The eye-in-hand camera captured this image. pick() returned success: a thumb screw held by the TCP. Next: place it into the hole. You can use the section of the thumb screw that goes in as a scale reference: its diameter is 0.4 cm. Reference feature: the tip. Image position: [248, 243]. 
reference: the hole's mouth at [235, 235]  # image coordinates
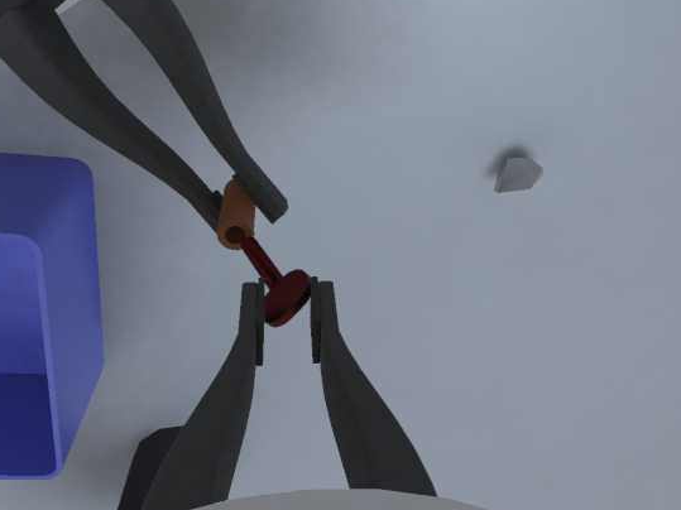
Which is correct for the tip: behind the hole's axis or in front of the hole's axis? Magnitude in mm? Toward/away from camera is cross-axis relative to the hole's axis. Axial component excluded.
1.4 mm behind

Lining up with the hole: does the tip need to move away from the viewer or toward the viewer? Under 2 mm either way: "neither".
neither

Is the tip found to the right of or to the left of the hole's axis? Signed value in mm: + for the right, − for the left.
+3.2

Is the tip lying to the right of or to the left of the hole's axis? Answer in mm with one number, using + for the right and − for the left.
+3.2

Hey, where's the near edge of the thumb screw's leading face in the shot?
[249, 236]

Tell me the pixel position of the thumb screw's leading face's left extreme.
[240, 244]

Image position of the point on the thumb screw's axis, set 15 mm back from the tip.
[270, 275]

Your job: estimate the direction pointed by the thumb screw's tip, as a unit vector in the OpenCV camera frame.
[-0.50, -0.37, 0.78]

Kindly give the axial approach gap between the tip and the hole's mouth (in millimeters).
1.0

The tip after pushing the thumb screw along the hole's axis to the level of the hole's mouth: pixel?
[248, 241]

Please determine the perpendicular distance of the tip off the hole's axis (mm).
3.5

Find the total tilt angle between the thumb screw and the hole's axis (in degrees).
21
